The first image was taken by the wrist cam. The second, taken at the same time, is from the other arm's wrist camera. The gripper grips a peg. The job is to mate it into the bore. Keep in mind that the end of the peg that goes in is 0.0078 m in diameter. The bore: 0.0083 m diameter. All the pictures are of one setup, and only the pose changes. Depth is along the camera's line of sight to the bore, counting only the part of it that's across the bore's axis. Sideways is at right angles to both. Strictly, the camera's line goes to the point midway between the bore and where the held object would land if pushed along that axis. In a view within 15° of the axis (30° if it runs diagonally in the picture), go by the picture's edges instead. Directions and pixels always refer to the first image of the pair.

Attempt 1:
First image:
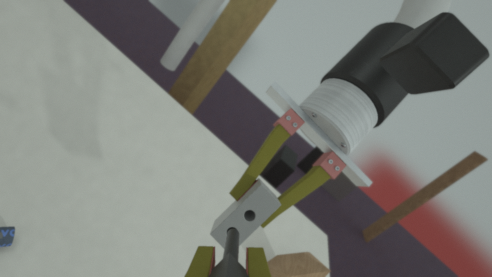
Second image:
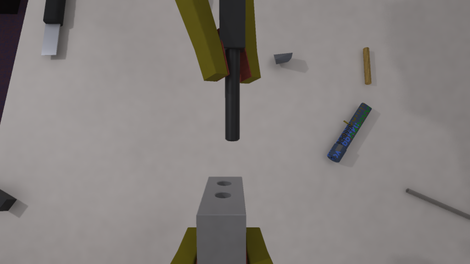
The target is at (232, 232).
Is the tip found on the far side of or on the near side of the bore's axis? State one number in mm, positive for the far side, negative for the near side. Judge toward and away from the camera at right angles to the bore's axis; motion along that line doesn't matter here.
-8
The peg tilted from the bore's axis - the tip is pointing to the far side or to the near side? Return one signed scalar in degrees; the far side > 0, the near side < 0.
0
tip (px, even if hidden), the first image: (233, 234)
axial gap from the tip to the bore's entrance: 26 mm

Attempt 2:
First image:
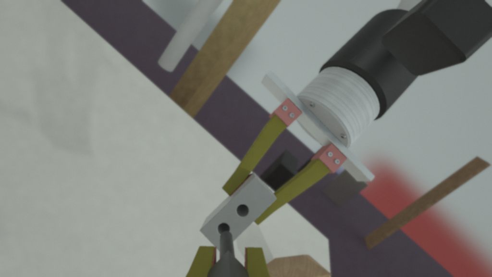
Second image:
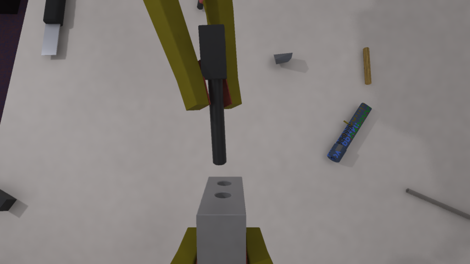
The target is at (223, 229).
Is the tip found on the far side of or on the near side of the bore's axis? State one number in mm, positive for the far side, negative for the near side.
1
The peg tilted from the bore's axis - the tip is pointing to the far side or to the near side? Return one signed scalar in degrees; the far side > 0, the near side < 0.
2
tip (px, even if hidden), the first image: (226, 236)
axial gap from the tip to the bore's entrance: 12 mm

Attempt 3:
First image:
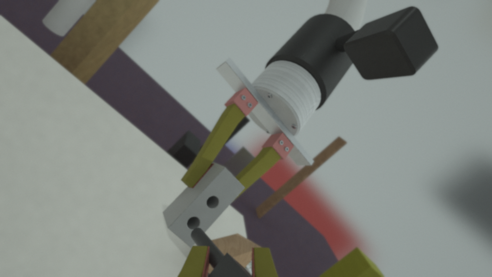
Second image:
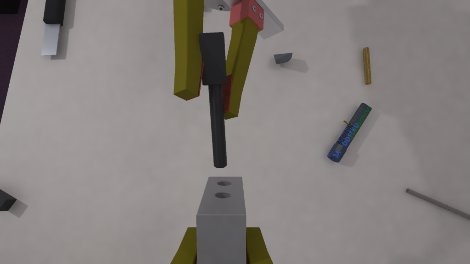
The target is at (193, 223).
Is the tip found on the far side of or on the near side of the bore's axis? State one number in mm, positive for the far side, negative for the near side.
3
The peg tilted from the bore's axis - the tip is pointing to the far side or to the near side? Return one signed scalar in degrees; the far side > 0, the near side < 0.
-2
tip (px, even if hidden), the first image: (196, 233)
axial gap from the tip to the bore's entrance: 9 mm
